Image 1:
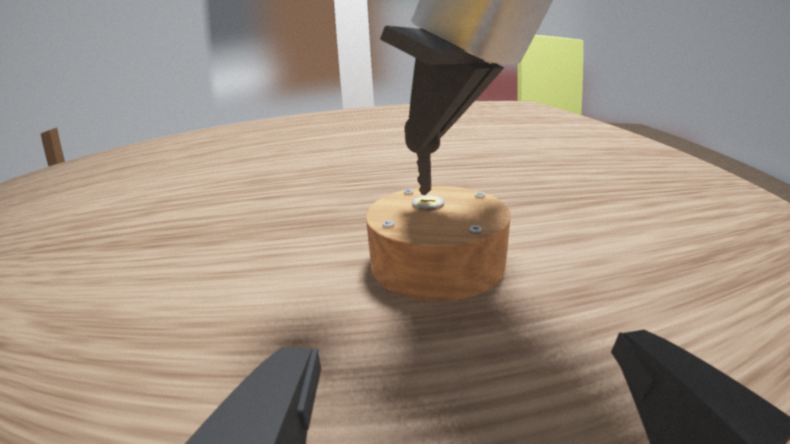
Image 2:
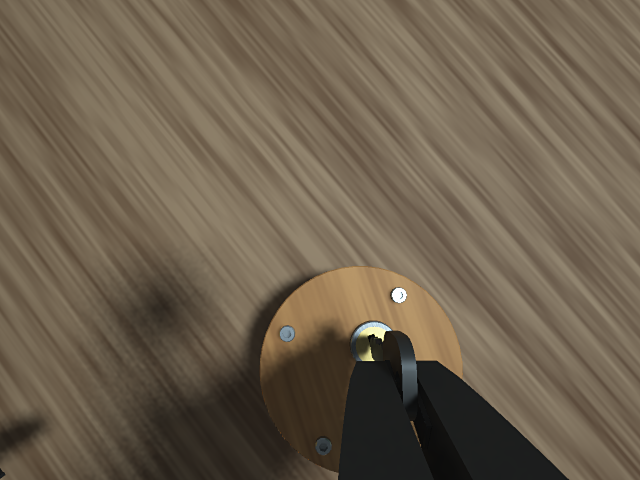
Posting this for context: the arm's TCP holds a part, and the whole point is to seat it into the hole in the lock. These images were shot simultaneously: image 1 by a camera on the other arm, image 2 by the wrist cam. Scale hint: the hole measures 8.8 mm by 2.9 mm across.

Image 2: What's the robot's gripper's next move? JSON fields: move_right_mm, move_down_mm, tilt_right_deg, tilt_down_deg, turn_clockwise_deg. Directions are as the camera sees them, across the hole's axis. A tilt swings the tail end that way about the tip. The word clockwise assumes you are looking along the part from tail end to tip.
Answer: {"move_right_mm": 1.1, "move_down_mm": 1.7, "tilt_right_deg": 0, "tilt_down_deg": 0, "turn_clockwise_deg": -18}
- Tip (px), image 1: (424, 194)
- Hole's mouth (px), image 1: (428, 200)
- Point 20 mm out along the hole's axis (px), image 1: (427, 166)
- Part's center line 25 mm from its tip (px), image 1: (422, 151)
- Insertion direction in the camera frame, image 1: [0.06, 0.90, 0.42]
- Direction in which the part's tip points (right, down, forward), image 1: [0.06, 0.90, 0.42]
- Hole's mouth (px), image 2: (374, 345)
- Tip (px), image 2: (373, 343)
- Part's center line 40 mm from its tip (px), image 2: (405, 380)
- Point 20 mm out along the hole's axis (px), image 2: (386, 360)
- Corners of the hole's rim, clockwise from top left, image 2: (367, 335), (374, 333), (382, 356), (374, 358)
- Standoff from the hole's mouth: 4 mm
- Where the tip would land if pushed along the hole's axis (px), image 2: (371, 341)
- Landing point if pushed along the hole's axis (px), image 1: (424, 200)
